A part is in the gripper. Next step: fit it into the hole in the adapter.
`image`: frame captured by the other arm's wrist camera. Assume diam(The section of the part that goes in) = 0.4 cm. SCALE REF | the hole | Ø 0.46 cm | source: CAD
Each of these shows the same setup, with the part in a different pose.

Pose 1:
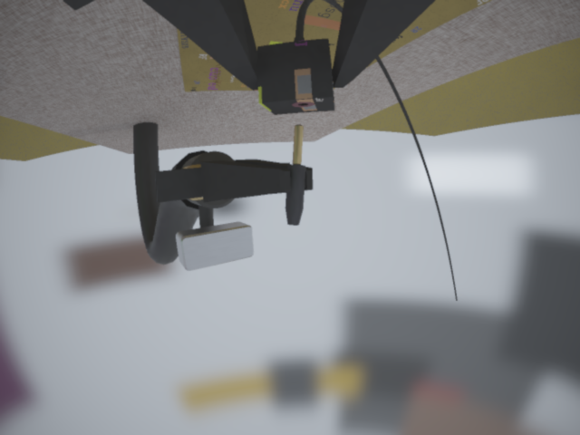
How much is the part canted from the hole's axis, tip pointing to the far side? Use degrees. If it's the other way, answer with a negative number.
+4.5

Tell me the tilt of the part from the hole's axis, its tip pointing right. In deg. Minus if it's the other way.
+5.7

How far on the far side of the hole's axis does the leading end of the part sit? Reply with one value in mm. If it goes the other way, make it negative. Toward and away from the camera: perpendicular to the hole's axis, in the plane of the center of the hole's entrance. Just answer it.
+3.3
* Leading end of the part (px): (299, 125)
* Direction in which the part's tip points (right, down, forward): [0.06, -0.99, -0.11]

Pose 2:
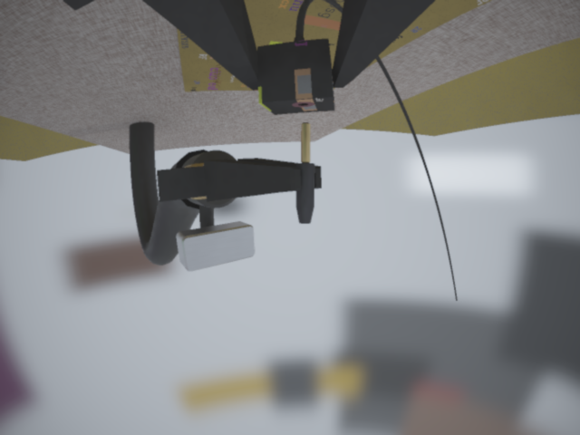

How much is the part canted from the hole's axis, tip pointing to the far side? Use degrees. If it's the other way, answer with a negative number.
+2.6

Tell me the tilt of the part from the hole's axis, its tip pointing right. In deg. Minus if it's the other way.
+2.9

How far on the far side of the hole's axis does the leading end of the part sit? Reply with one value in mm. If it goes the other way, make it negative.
+2.1
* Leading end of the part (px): (305, 123)
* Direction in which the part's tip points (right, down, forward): [0.01, -0.99, -0.14]

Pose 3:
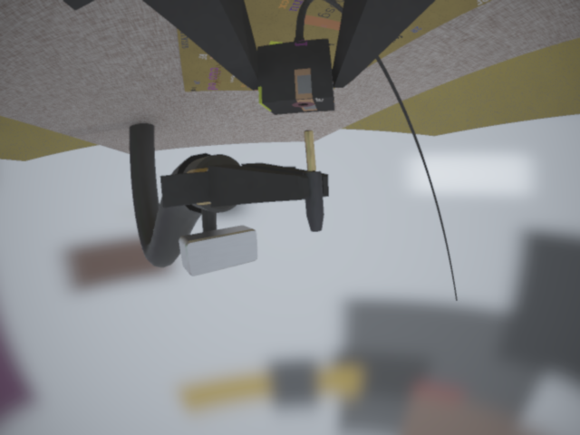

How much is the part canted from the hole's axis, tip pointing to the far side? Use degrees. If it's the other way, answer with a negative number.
-1.8

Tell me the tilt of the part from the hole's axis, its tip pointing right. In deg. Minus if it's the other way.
-2.3

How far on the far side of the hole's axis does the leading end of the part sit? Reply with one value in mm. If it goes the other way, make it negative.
-0.4
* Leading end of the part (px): (308, 130)
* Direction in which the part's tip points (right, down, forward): [-0.09, -0.97, -0.21]

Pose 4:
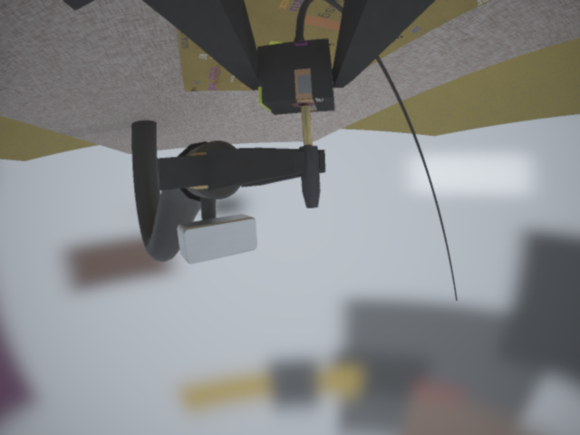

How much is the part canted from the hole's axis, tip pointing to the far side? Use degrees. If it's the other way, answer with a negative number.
+1.3

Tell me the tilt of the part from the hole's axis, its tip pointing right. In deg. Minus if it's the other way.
-1.3

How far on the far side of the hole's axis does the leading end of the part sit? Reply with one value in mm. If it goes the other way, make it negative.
-1.1
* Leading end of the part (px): (305, 105)
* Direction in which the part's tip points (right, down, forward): [-0.07, -0.99, -0.16]

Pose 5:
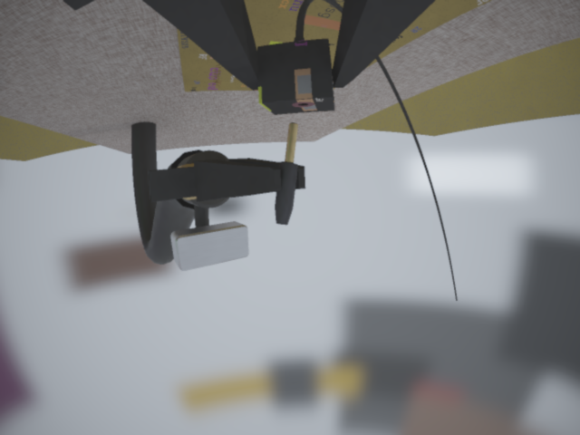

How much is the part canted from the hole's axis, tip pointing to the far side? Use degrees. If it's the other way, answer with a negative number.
+6.1

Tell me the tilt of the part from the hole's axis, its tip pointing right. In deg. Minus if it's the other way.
+9.1

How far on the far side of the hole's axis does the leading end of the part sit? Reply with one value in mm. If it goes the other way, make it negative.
+1.3
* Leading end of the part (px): (293, 123)
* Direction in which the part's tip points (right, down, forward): [0.12, -0.99, -0.08]
